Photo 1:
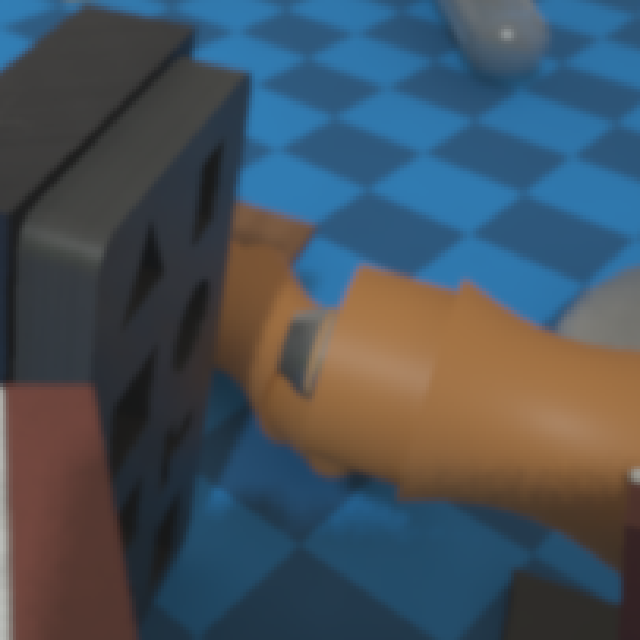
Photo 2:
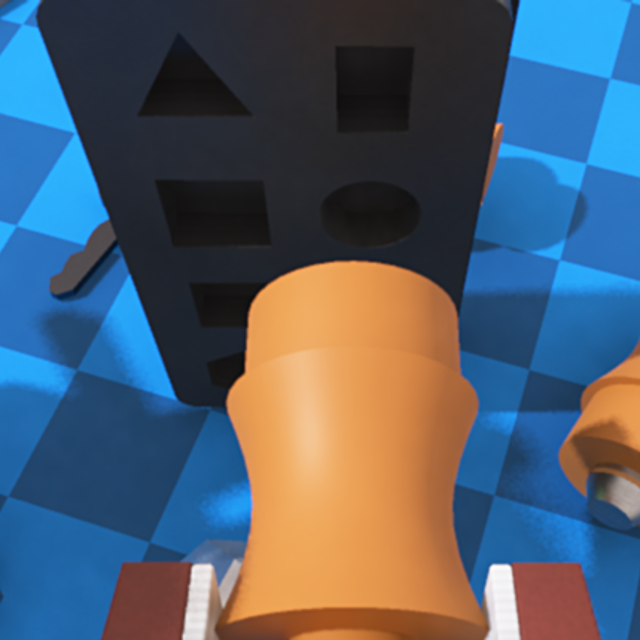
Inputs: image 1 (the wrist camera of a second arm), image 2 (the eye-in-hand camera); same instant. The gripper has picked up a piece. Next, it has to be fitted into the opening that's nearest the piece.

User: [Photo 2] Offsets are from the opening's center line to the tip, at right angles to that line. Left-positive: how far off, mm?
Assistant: 2.5 mm

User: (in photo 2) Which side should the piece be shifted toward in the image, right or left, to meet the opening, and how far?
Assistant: Right, 2.5 mm

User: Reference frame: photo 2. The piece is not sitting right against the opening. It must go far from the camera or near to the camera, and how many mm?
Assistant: Far from the camera, by 4.8 mm.

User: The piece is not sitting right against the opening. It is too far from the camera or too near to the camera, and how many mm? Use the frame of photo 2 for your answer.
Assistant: Too near to the camera, by 4.8 mm.

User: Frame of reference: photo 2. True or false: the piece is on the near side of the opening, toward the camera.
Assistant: True
